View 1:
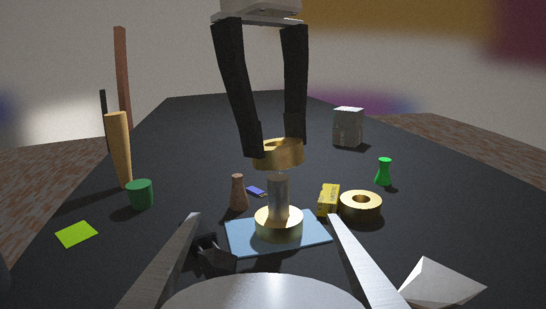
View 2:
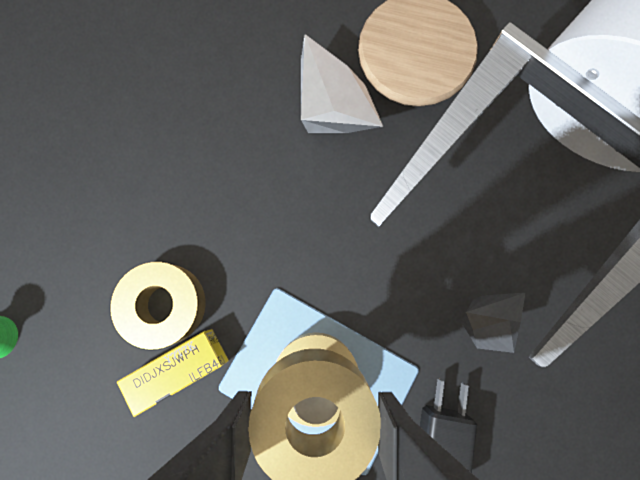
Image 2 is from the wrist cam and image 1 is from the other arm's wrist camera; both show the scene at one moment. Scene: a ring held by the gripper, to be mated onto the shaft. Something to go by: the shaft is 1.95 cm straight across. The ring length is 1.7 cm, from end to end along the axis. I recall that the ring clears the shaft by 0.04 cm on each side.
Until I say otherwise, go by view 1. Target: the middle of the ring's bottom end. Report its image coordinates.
(278, 162)
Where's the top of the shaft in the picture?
(278, 176)
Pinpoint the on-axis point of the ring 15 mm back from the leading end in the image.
(276, 145)
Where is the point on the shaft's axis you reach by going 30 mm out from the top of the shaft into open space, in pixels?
(277, 143)
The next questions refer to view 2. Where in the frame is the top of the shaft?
(316, 399)
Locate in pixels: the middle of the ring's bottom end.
(313, 407)
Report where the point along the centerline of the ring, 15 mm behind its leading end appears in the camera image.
(315, 424)
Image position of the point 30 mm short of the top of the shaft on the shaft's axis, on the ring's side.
(316, 421)
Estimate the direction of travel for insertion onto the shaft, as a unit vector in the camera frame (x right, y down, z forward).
[-0.01, 0.14, 0.99]
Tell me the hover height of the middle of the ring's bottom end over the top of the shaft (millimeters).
13 mm
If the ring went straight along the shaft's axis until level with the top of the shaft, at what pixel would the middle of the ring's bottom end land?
(313, 398)
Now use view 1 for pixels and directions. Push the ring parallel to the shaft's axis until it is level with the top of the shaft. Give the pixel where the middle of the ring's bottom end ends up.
(279, 176)
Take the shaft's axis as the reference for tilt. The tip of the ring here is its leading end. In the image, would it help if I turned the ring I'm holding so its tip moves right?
No
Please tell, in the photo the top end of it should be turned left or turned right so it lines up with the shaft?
right
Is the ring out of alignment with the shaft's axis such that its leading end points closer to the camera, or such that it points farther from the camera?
Closer
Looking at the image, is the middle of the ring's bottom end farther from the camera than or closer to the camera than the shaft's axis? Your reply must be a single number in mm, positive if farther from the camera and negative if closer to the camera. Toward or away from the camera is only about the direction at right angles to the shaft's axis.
0
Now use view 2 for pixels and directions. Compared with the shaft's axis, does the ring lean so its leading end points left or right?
Left
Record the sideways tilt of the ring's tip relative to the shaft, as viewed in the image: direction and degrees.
Left, 2°
